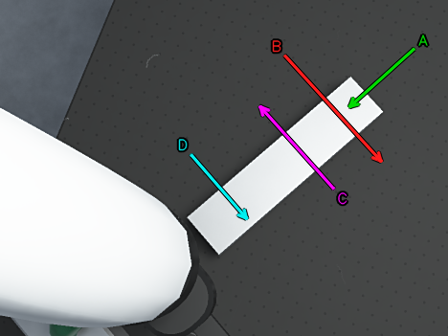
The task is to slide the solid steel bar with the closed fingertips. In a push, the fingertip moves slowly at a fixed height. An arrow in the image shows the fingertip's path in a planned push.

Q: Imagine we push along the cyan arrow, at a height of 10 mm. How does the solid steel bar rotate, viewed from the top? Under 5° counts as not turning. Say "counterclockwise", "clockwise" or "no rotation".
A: counterclockwise
